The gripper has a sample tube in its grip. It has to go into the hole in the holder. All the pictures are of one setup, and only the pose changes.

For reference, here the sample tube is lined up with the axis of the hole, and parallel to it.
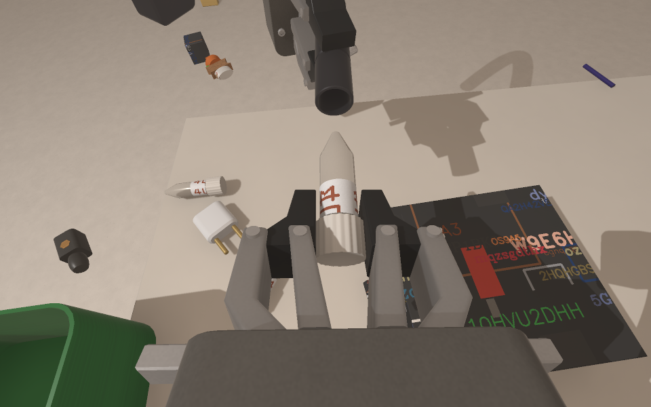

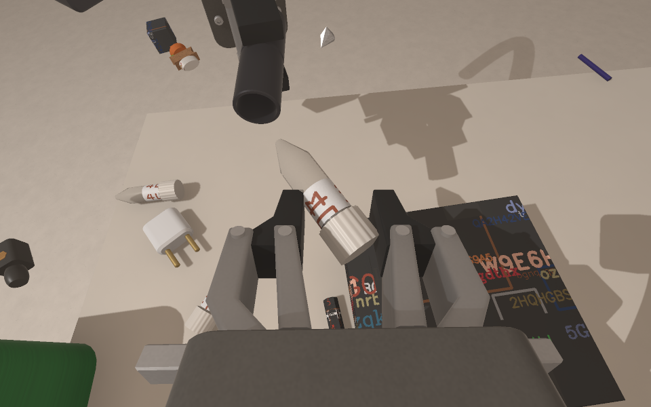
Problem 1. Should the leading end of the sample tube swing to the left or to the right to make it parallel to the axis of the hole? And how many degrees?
34° right
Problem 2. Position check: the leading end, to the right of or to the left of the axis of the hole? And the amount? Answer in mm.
10.4 mm right
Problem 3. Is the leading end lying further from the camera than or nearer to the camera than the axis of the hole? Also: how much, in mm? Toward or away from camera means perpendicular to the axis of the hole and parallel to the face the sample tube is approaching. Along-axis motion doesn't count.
11.8 mm further
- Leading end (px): (278, 142)
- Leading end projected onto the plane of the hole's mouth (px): (279, 130)

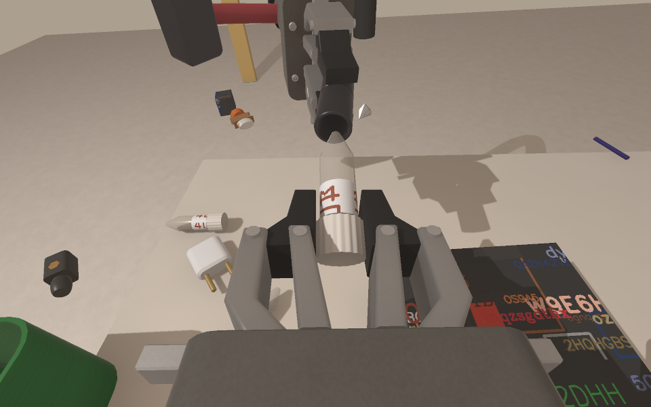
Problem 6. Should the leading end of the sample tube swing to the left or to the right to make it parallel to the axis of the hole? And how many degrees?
6° right
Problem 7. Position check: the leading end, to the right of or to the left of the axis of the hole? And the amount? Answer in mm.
1.5 mm right
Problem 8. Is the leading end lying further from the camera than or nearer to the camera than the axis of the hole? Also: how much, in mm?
4.8 mm nearer
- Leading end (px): (335, 133)
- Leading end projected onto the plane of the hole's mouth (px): (336, 120)

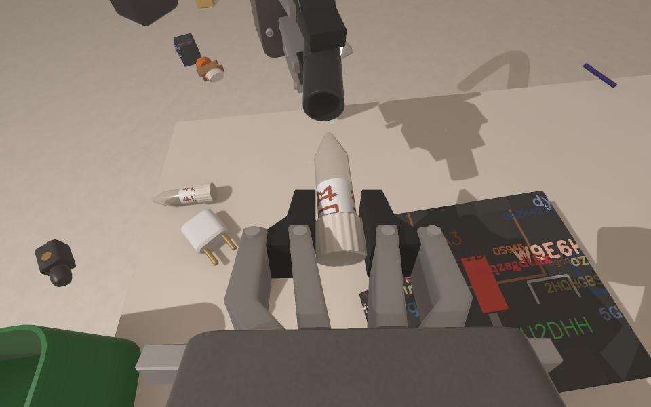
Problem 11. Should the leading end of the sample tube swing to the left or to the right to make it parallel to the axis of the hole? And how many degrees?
3° right
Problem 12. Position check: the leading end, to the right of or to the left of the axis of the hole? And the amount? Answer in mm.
1.7 mm right
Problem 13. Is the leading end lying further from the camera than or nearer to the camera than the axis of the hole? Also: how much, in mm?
7.4 mm further
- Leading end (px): (328, 134)
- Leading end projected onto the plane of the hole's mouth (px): (327, 118)

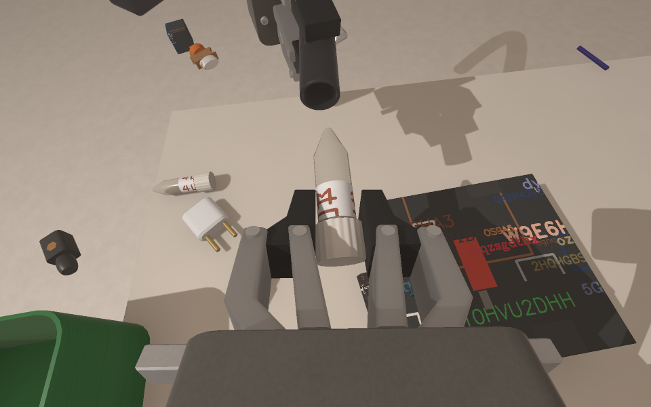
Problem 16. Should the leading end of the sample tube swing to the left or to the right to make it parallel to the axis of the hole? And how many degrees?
2° right
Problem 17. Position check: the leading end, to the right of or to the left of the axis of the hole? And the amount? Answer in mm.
2.8 mm right
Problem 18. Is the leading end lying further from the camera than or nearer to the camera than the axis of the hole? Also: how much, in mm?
1.7 mm further
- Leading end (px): (327, 130)
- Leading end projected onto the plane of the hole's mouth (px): (326, 98)

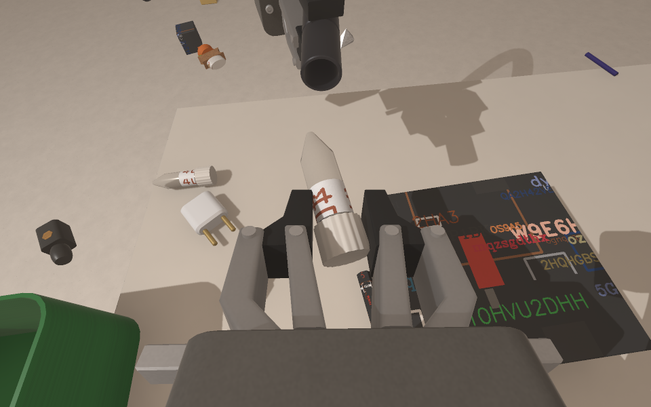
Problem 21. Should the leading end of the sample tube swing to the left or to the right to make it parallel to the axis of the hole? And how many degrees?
14° right
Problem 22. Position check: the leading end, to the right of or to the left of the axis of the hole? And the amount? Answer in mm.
5.2 mm left
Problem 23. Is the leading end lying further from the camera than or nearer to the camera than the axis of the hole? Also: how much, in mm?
11.9 mm further
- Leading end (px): (310, 134)
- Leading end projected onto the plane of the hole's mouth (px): (310, 95)
